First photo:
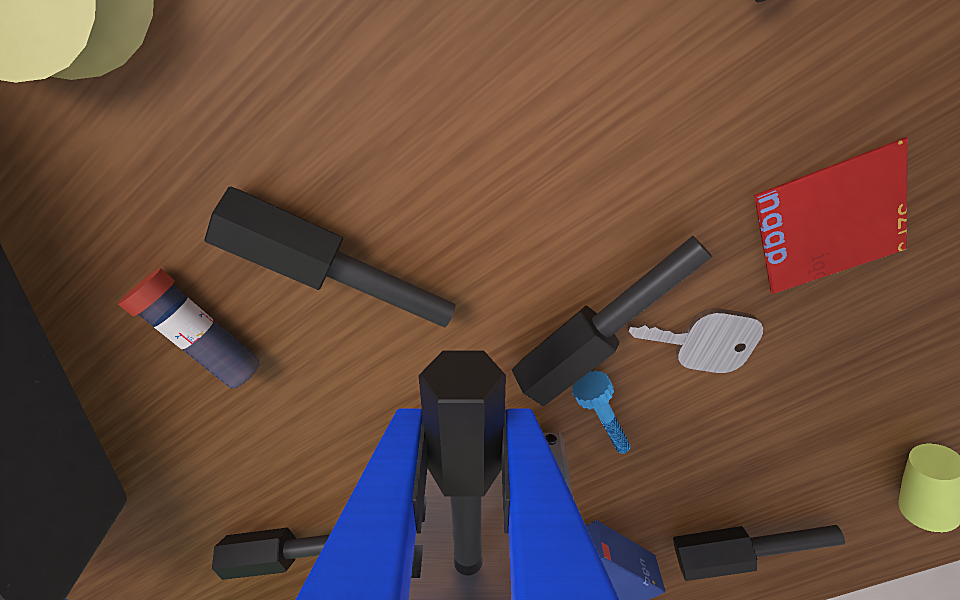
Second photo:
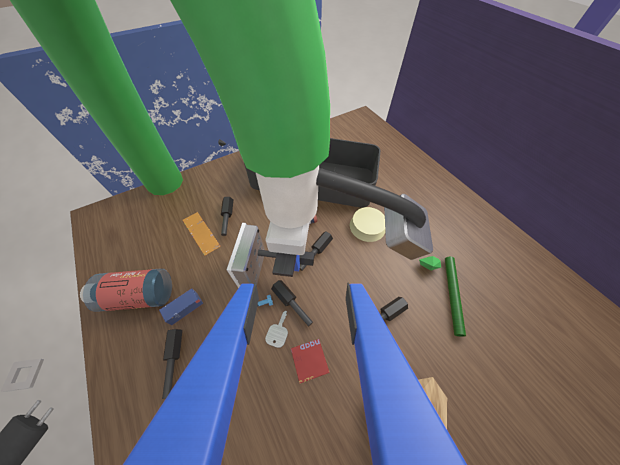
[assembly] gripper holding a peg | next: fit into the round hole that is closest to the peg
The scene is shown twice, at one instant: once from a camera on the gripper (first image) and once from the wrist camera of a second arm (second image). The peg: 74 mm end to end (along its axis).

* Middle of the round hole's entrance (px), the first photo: (468, 560)
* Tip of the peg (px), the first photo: (467, 552)
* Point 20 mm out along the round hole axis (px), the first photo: (467, 524)
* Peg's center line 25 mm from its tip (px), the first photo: (466, 503)
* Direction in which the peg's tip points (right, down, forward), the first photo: [0.00, 0.82, 0.57]
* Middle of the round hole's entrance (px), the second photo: (254, 252)
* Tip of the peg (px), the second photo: (258, 252)
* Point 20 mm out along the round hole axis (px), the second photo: (269, 254)
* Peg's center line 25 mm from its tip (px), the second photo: (277, 254)
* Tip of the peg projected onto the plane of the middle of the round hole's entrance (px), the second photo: (254, 252)
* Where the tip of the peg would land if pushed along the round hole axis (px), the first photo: (467, 560)
